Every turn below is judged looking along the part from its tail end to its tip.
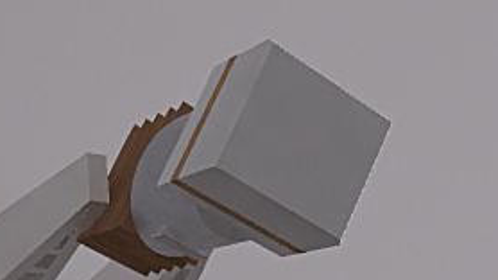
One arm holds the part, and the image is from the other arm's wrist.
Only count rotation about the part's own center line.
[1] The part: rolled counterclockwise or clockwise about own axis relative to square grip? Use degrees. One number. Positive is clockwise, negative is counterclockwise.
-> -22
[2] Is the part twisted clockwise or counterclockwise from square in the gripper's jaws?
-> Counterclockwise
